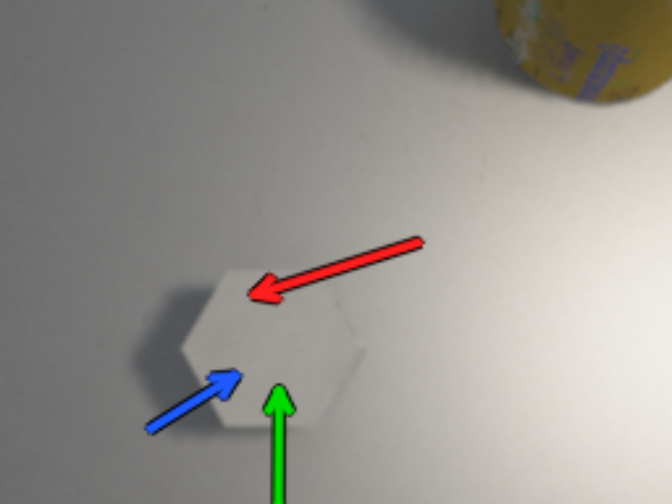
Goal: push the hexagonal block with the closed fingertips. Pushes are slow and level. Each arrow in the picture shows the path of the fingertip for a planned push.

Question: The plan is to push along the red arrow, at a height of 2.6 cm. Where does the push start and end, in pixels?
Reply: From (418, 242) to (254, 294)

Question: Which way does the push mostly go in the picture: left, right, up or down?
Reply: left

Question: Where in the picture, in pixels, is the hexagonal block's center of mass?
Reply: (280, 350)

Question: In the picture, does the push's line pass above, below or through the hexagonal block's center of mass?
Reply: Above it

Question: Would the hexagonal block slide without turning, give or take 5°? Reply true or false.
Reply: false
